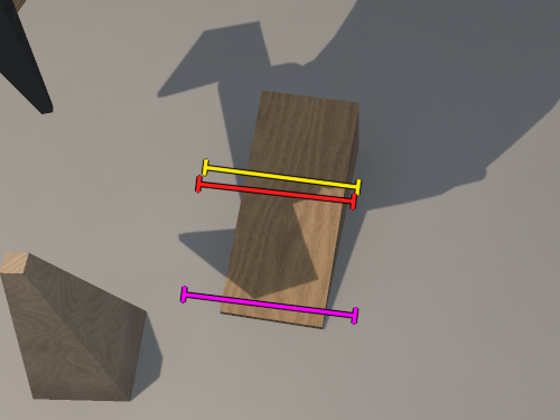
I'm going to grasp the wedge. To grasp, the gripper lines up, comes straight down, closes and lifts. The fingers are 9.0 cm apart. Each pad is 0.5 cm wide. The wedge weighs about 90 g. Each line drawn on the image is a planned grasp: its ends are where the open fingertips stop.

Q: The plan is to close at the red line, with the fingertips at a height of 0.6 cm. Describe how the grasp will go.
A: It's held firmly, and lifts cleanly.
